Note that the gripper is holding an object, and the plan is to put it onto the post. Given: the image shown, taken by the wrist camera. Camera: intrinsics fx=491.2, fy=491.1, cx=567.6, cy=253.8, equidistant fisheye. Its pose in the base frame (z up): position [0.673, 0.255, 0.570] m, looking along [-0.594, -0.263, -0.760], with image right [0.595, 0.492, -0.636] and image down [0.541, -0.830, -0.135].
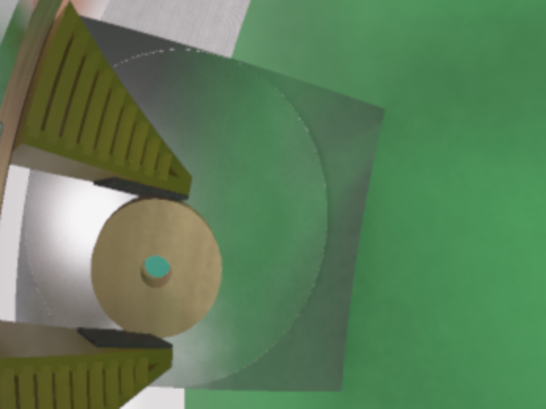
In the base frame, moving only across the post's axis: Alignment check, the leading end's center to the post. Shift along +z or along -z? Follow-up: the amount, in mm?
-z, 1 mm
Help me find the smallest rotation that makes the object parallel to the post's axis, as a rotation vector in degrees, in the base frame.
[0, 0, 14]
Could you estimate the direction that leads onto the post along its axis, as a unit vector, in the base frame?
[-0.88, -0.48, 0.00]
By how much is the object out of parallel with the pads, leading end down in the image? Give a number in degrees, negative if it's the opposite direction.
-17.8
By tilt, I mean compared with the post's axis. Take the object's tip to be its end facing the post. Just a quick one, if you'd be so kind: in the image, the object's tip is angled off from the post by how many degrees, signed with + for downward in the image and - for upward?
-13.9°
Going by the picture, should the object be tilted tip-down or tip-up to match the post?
tip-down
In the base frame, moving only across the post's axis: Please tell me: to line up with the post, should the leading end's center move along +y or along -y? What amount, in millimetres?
0 mm
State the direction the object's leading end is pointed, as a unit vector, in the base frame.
[-0.97, -0.25, 0.01]
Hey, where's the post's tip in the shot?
(157, 262)
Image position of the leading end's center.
(155, 263)
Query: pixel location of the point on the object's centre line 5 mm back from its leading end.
(155, 271)
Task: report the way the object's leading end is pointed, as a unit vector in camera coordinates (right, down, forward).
[-0.70, -0.32, 0.64]
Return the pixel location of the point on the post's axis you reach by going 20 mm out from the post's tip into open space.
(160, 270)
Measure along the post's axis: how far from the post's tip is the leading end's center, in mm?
Can't tell exactly when looking along the axis: roughly 0 to 8 mm. A look from the side would settle it.
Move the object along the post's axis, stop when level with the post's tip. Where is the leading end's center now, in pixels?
(155, 262)
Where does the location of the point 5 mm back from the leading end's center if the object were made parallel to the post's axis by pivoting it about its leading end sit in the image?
(156, 266)
